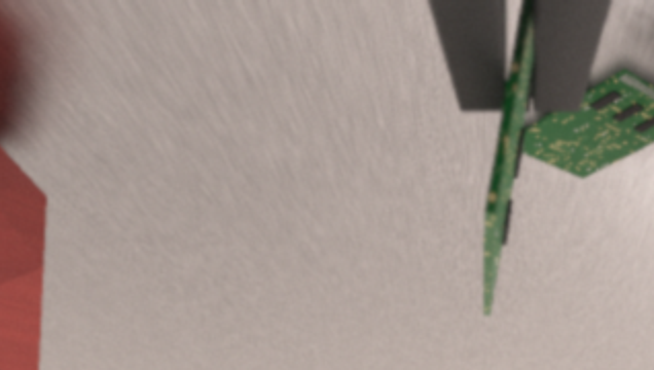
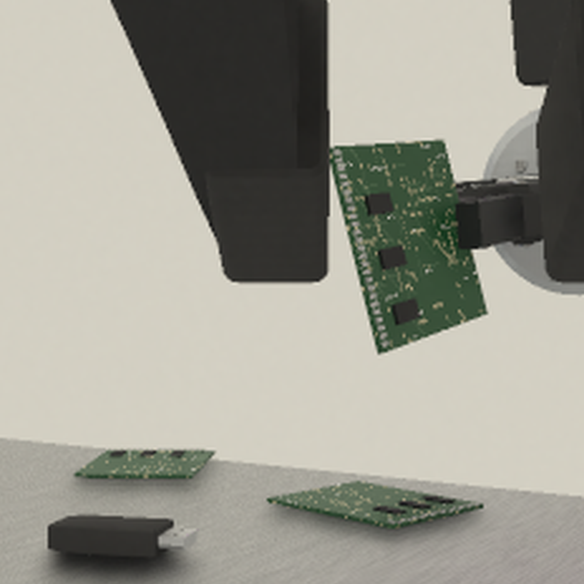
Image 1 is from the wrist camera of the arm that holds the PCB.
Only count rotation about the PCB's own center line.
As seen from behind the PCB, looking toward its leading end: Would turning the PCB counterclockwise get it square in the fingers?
yes
